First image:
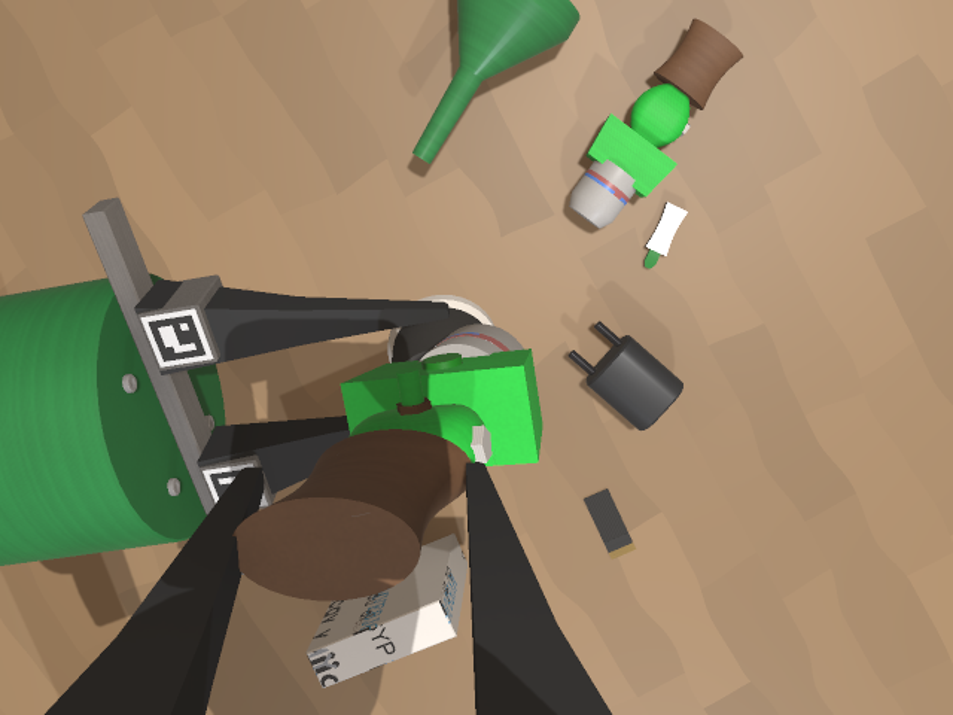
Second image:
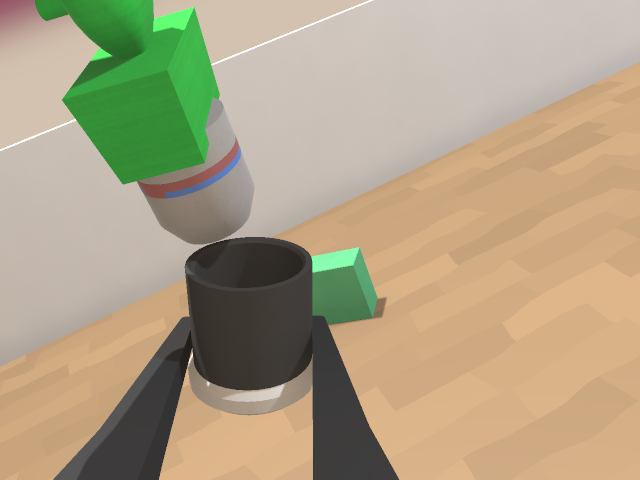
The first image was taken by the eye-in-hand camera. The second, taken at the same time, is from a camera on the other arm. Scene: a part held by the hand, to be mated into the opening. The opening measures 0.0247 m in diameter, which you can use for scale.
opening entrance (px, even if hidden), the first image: [444, 397]
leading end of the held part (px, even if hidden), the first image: [488, 366]
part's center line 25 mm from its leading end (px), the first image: [462, 395]
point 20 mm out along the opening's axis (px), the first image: [444, 439]
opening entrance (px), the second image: [249, 261]
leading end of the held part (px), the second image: [215, 220]
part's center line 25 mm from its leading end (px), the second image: [174, 131]
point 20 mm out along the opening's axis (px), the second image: [245, 177]
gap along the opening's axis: 5.0 mm
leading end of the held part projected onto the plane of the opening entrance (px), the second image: [216, 239]
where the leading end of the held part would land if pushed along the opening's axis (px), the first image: [487, 357]
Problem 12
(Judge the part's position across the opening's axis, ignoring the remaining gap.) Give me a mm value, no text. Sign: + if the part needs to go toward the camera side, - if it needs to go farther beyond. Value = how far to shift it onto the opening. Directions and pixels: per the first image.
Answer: -11.2
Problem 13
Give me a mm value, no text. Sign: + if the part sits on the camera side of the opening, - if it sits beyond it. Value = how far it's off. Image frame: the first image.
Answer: 11.2
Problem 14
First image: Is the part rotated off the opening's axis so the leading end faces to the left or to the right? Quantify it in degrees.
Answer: 16° right
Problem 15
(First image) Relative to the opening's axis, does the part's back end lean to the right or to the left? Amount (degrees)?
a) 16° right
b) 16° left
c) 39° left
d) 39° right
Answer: b
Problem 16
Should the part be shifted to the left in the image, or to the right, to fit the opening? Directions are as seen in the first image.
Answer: It should be shifted to the left.
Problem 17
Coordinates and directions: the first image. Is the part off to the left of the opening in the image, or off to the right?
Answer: It's off to the right.
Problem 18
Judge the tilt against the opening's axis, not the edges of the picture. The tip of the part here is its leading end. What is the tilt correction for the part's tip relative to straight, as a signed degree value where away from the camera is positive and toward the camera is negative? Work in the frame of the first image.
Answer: -14°
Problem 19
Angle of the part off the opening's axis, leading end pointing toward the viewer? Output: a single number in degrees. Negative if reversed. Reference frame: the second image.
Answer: -12
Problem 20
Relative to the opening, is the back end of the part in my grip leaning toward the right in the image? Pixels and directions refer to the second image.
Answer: No
